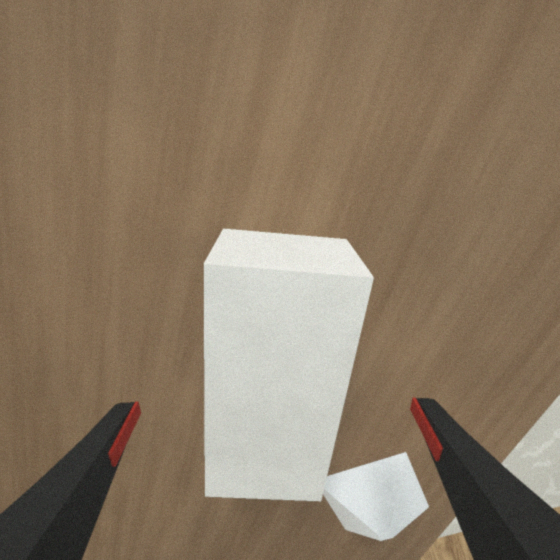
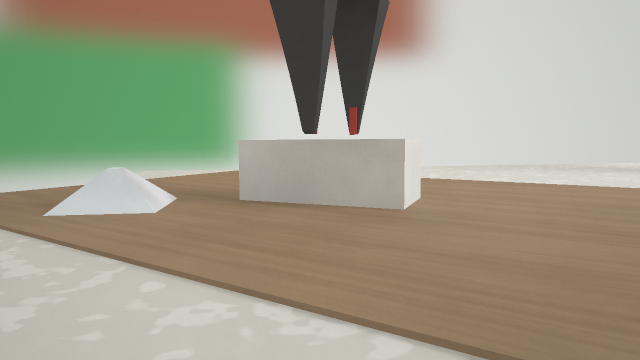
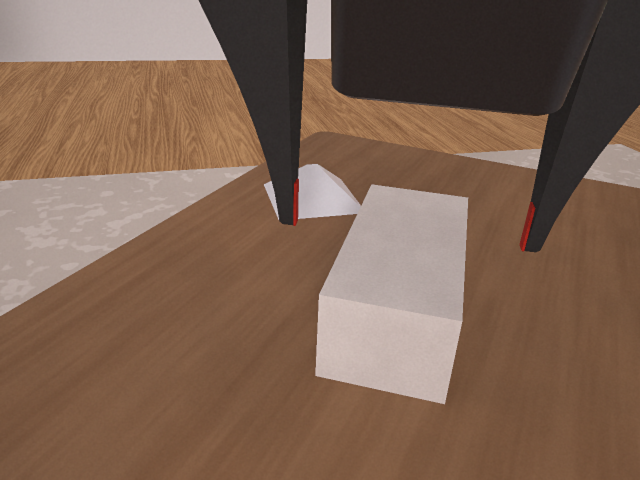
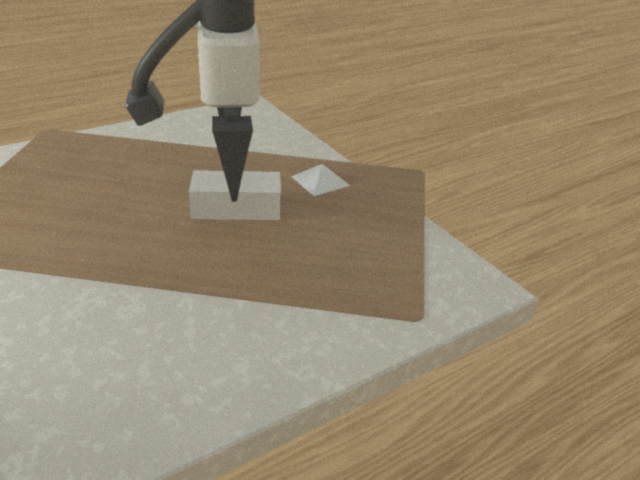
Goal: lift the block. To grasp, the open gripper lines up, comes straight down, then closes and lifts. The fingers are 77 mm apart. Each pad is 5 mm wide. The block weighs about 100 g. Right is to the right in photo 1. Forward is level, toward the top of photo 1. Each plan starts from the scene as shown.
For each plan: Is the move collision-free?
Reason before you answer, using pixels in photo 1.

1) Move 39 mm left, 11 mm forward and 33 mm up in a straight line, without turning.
Path of the gripper's tip: (276, 405) to (51, 510)
Height above the table: 34 mm to 67 mm
Nothing is in the way.
Answer: Yes

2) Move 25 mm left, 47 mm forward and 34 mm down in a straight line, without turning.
Path of the gripper's tip: (276, 405) to (196, 215)
Height above the table: 34 mm to 0 mm
After 40 mm, a finger hits the block at (350, 273).
Answer: No

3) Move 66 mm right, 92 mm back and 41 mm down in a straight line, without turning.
Path of the gripper's tip: (276, 405) to (402, 475)
Height above the table: 34 mm to -6 mm
After 28 mm, a finger hits the block at (204, 455).
Answer: No

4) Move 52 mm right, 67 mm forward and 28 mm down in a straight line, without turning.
Path of the gripper's tip: (276, 405) to (460, 147)
Height above the table: 34 mm to 7 mm
After 34 mm, a finger hits the block at (204, 331).
Answer: No
